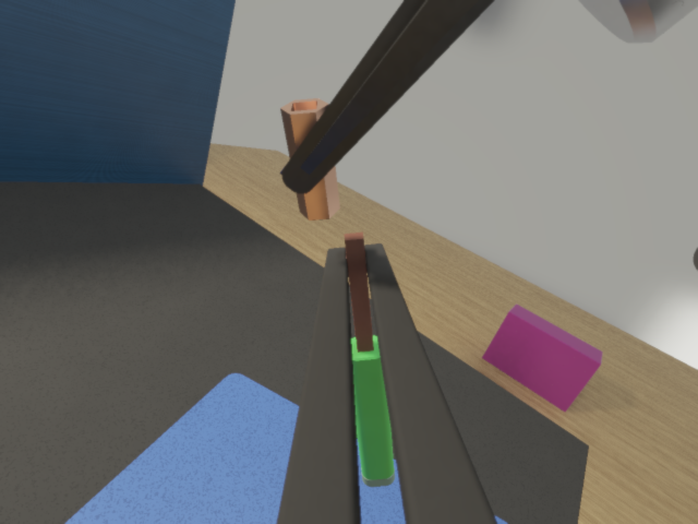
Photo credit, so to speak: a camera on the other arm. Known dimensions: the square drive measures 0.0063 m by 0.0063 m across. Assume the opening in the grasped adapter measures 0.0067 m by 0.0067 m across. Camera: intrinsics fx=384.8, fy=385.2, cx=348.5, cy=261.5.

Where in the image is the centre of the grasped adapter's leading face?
(319, 210)

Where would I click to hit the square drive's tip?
(353, 236)

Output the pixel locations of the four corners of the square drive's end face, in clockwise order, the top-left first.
(344, 233), (362, 232), (363, 238), (344, 240)

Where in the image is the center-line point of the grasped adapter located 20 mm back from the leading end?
(311, 150)

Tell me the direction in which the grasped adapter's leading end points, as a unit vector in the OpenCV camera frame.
[0.08, 0.76, 0.64]

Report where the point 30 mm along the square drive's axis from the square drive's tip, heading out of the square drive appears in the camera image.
(344, 142)

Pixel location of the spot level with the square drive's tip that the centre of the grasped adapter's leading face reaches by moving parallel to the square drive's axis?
(324, 241)

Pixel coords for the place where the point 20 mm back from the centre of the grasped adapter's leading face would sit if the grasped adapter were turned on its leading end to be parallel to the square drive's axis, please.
(310, 145)

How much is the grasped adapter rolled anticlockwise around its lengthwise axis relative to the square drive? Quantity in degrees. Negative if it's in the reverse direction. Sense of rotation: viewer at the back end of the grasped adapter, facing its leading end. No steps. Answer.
-1

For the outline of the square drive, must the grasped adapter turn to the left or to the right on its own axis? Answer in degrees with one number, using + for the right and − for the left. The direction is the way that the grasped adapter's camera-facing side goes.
1

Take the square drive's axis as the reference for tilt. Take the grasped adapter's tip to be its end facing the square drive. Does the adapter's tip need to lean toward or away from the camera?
It needs to lean toward the camera.

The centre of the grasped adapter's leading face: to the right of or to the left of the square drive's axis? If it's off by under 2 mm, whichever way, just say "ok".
Left

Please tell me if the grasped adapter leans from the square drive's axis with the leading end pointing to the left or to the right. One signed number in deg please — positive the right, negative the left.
0

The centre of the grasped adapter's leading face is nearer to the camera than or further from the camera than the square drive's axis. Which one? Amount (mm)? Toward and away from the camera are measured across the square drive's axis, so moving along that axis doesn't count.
1.5 mm nearer
